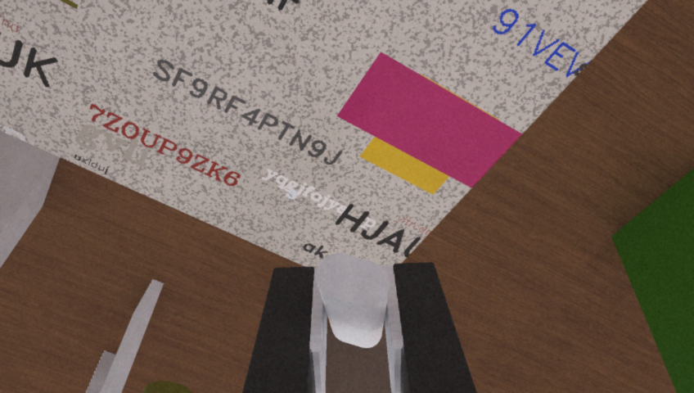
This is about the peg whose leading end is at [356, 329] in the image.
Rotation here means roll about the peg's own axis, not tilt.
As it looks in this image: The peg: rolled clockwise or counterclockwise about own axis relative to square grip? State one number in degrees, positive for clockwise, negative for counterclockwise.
18.7
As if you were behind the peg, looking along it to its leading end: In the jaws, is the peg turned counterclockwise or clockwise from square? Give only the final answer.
clockwise
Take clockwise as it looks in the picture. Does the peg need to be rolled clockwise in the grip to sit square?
no
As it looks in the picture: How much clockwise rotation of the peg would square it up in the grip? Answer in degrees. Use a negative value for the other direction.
-18.7
